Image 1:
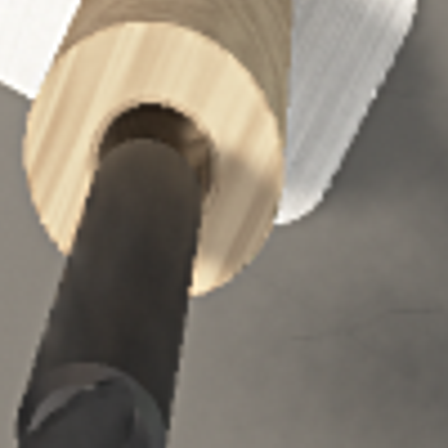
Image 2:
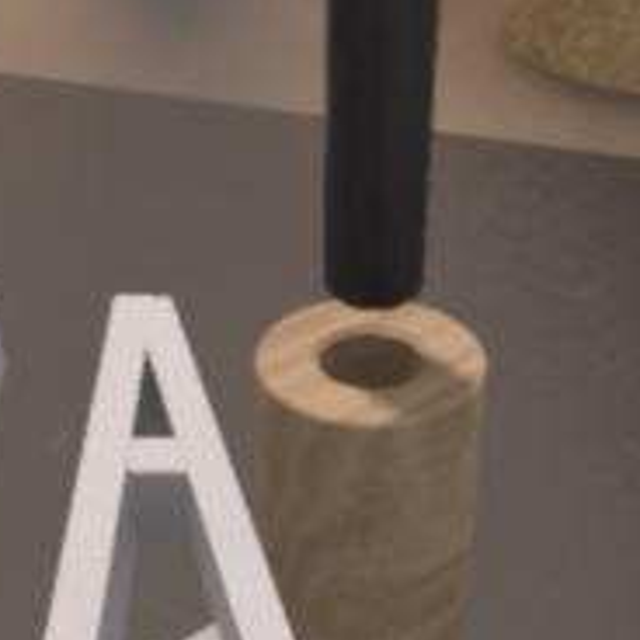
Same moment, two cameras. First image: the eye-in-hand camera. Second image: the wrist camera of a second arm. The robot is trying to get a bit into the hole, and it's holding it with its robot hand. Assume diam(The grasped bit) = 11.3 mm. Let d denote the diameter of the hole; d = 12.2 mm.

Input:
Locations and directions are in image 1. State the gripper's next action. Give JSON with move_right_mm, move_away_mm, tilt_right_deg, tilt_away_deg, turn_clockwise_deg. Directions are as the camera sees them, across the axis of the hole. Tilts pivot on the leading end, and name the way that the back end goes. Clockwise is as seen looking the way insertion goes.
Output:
{"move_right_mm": 0.0, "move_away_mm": 0.0, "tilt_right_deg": 0, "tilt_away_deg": 0, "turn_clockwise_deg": 0}
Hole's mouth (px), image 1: [154, 169]
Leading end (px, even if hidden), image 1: [147, 197]
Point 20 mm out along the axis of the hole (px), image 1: [138, 236]
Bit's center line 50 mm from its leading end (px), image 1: [97, 410]
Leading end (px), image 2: [373, 291]
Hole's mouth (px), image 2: [371, 355]
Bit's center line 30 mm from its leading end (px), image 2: [382, 30]
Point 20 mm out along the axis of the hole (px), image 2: [376, 199]
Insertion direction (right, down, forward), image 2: [-0.01, 0.83, 0.56]
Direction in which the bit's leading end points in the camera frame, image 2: [-0.02, 0.83, 0.56]
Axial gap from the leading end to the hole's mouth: 8.7 mm
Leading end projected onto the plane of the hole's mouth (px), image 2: [370, 355]
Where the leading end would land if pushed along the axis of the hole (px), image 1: [154, 169]
